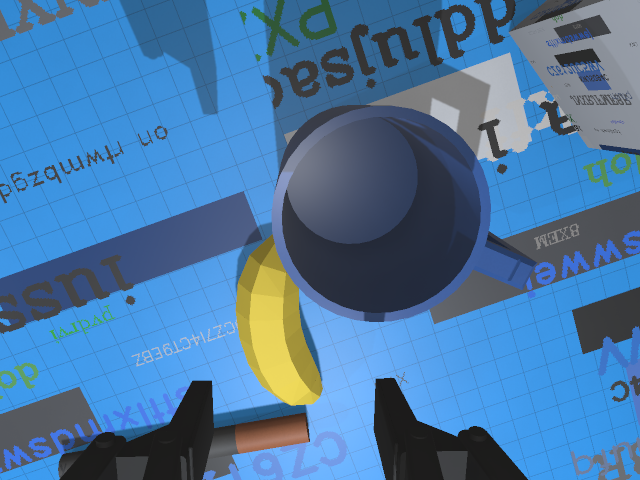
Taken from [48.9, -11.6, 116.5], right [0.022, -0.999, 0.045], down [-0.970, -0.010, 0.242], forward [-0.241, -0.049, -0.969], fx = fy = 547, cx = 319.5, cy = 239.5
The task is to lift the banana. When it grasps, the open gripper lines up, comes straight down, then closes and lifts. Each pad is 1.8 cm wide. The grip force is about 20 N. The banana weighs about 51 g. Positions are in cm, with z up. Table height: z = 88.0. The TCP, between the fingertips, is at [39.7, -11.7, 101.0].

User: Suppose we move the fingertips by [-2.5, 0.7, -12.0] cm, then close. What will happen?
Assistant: It's held firmly, and lifts cleanly.

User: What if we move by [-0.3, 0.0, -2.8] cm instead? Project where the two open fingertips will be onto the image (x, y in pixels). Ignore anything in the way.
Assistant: [224, 373] and [363, 371]

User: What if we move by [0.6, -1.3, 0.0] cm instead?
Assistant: [253, 390] and [414, 388]
